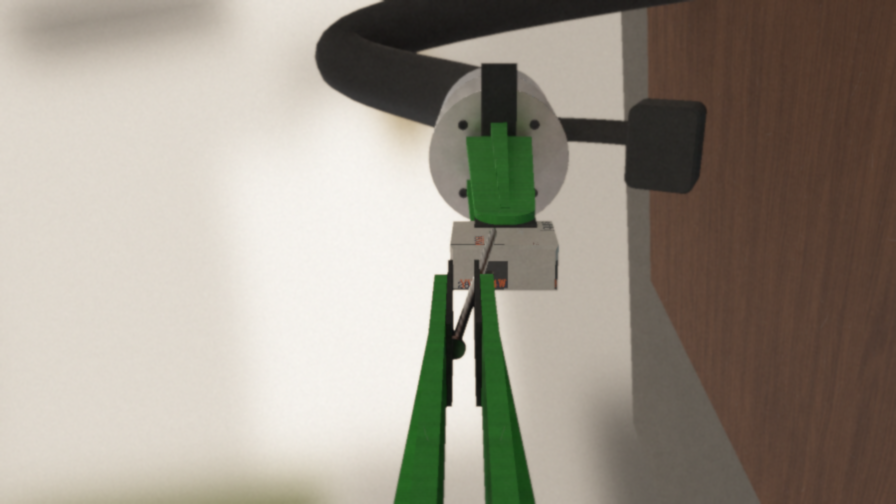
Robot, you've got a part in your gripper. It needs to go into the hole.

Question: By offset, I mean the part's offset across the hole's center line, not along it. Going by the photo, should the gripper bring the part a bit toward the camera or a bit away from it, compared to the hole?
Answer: A bit away from the camera, 16.8 mm.
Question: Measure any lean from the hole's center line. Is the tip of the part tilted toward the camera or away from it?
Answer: toward
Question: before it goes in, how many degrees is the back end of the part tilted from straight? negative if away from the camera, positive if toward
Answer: -4°
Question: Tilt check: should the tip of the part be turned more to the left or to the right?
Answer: left
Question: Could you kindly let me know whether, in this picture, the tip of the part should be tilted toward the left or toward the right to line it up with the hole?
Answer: The tip should be tilted toward the left.
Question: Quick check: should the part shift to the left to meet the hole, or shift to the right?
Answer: It should shift to the left.
